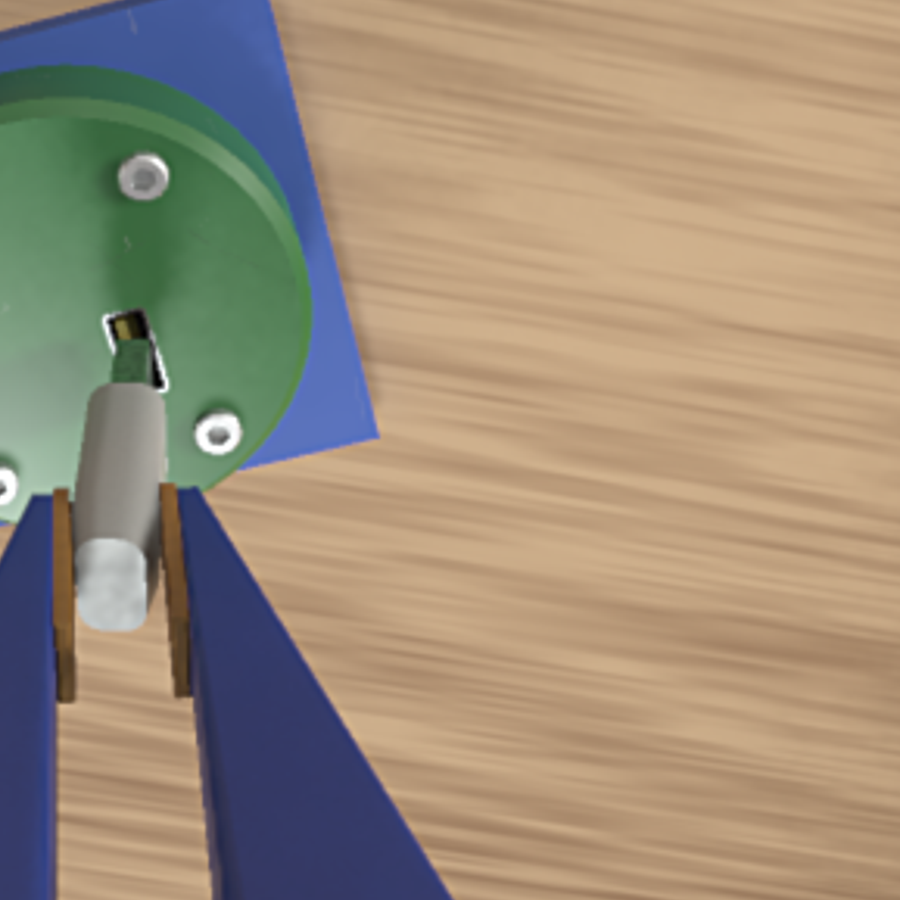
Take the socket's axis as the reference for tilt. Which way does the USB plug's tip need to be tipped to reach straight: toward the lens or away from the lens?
Away from the lens, by 2°.

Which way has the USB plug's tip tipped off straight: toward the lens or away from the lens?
Toward the lens, by 2°.

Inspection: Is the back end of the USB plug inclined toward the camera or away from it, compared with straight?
The back end is inclined 2° away from the camera.

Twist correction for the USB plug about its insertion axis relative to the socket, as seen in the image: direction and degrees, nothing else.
counterclockwise 13°

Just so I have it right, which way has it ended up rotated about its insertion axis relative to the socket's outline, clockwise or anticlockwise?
Clockwise

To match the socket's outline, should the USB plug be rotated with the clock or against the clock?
against

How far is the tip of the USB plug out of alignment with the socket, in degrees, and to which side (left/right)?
6 degrees, right

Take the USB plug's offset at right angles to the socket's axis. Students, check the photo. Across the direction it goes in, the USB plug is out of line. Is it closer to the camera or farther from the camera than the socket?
Farther

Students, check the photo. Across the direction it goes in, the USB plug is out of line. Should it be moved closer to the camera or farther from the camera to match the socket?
Closer
